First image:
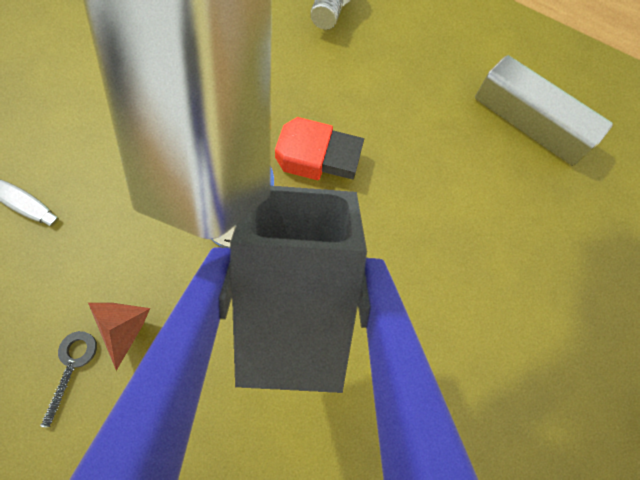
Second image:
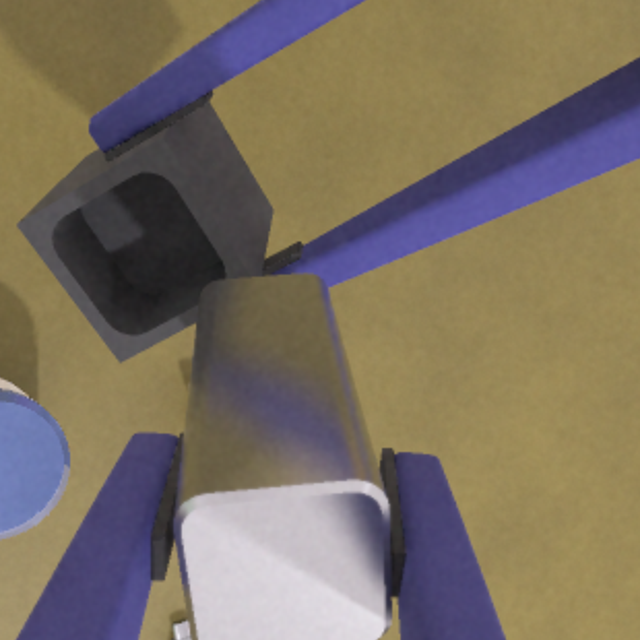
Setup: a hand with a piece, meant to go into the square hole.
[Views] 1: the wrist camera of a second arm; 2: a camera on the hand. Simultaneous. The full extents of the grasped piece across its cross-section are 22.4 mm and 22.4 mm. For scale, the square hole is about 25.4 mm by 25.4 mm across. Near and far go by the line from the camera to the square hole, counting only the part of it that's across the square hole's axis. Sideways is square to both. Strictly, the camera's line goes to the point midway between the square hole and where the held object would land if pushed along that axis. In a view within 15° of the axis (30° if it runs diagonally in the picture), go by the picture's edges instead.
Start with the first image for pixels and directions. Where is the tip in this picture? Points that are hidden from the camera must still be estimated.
[204, 201]
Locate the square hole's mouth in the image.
[301, 213]
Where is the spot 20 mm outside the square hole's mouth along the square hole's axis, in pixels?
[306, 138]
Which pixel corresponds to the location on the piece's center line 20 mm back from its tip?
[194, 109]
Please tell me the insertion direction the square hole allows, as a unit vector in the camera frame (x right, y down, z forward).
[-0.08, 0.84, 0.53]
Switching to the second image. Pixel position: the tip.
[267, 335]
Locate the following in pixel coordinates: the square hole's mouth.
[139, 257]
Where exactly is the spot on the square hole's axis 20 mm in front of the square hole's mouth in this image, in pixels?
[116, 300]
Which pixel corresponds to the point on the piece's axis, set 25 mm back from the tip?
[273, 397]
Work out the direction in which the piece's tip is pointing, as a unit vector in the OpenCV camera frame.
[-0.09, -0.46, 0.89]
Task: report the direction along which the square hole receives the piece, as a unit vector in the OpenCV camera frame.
[0.00, -0.50, 0.87]
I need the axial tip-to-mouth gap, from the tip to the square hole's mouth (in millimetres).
10 mm
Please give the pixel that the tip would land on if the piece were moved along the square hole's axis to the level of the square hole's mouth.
[271, 313]
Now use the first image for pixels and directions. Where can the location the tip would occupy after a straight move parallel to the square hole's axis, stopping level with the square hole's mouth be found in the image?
[207, 239]
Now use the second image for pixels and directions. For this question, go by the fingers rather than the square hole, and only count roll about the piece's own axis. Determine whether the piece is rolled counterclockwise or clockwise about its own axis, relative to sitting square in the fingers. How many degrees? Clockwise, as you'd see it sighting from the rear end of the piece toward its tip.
Counterclockwise, 8°
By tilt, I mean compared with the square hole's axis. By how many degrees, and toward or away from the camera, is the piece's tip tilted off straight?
4 degrees, away from the camera.
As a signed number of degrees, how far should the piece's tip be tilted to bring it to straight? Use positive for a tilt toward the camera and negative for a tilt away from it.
+4°
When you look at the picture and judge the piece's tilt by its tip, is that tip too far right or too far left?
The tip is too far left.
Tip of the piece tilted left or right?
Left
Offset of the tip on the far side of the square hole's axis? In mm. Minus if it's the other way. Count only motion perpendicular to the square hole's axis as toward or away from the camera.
2
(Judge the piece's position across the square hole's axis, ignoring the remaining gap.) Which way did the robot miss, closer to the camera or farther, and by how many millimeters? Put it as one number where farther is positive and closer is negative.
+2 mm
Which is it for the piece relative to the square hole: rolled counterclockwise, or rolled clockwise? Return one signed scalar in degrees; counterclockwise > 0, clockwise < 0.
-26
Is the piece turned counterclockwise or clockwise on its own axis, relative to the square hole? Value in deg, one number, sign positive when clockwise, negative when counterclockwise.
26
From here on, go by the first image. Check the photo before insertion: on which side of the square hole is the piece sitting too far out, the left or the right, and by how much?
The left, 22 mm
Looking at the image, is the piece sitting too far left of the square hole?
Yes
